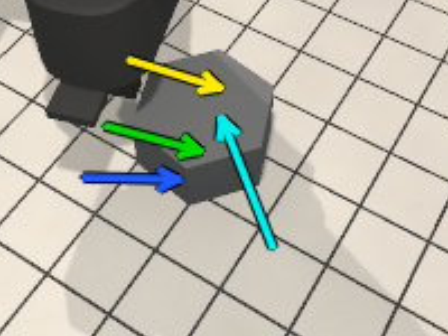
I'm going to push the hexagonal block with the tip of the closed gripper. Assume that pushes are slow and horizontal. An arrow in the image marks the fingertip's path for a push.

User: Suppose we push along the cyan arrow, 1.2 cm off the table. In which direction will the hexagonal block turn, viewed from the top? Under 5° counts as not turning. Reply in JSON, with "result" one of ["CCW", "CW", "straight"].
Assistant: {"result": "CCW"}
